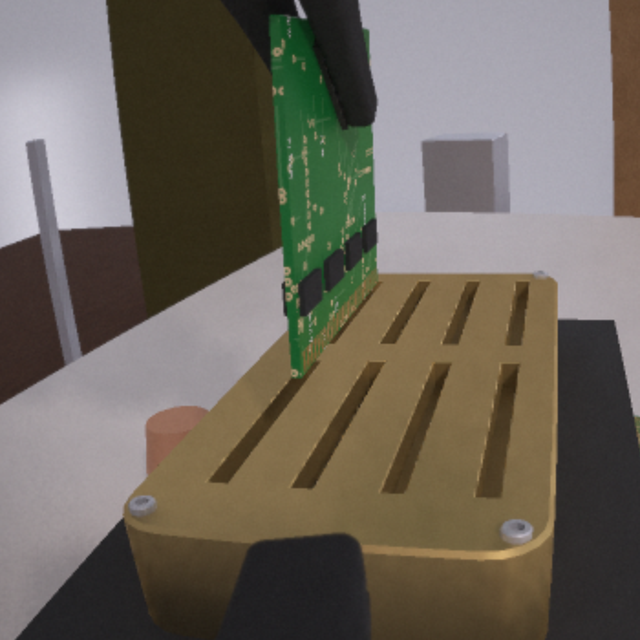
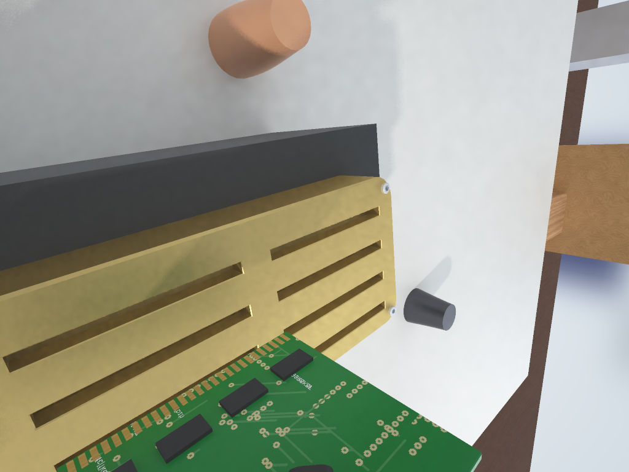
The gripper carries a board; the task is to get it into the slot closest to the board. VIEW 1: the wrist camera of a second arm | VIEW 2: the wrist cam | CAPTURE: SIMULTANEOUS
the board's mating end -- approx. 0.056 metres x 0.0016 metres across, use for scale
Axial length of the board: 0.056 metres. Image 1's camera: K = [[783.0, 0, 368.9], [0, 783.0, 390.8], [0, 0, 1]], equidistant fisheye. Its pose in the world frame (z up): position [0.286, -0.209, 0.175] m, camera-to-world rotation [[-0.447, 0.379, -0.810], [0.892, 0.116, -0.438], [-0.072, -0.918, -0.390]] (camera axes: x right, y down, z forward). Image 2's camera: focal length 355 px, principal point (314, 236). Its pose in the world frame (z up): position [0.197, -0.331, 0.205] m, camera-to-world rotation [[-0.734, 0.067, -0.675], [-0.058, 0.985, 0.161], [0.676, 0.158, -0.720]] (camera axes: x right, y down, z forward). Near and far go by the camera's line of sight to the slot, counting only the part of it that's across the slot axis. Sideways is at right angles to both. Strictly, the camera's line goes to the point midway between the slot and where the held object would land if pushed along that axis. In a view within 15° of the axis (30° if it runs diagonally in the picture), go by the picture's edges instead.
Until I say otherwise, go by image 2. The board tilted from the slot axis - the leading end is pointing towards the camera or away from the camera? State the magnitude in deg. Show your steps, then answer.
If it were straight, the board would be seen about 39° from end-on
It's seen about 42° from end-on
Its tail end leans 42 - 39 = 3° away from the camera, so its leading end points towards the camera
Answer: 3° towards

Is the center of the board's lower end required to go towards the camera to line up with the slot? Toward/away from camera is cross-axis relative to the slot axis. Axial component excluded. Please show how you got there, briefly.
Image 2: leading end at (195, 388), slot at (162, 356)
Image 1: leading end at (342, 322), slot at (345, 413)
Let g be the gap along the axis, d the offset away from image 2's camera, and s the offset to the right in image 2
s ≈ 0.6 mm
In image 2 it looks 11.0 mm out along the axis: 0.54 g + 0.84 d = 11.0
In image 1 it looks 17.3 mm out along the axis: 0.91 g + 0.02 d + 0.41 s = 17.3
Solving: g = 18.7 mm, d = 1.1 mm
Answer: Yes

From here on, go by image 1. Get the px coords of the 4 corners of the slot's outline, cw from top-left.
(368, 360), (385, 360), (312, 488), (290, 486)

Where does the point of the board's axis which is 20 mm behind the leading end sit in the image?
(337, 219)

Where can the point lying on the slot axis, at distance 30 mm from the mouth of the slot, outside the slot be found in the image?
(331, 266)

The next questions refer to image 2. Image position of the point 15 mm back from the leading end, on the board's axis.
(226, 423)

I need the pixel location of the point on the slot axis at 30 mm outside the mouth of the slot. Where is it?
(213, 412)

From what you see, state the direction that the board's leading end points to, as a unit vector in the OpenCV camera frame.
[-0.68, -0.19, 0.71]

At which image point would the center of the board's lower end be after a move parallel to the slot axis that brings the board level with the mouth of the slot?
(166, 356)

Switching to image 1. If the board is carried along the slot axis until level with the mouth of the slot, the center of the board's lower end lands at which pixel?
(349, 411)
